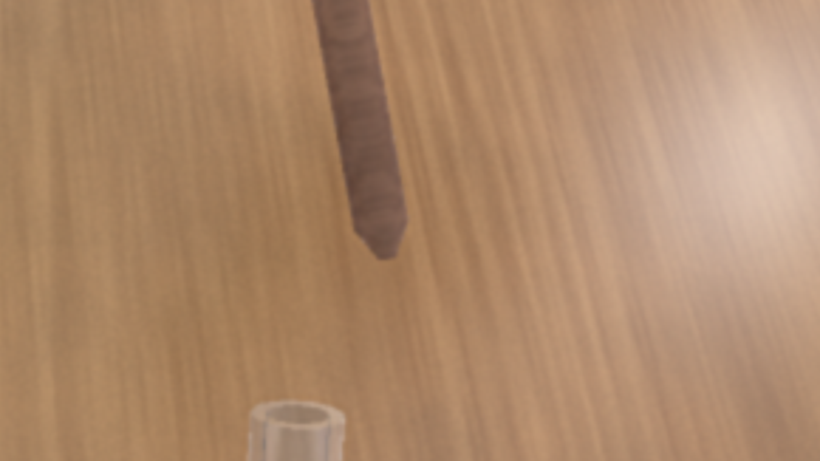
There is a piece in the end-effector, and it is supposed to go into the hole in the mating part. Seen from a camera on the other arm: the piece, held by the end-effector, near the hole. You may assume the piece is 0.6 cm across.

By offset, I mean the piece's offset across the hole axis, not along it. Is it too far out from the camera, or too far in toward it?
Too far out from the camera, 14.6 mm.

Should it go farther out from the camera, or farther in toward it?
Farther in toward the camera, 14.6 mm.

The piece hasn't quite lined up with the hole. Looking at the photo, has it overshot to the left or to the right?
It has overshot to the right.

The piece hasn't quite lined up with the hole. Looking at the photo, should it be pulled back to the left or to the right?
It should be pulled back to the left.

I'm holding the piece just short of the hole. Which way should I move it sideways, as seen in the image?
Left.

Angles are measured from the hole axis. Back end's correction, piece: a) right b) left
a

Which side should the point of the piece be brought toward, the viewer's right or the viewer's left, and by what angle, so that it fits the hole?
The viewer's left, 14°
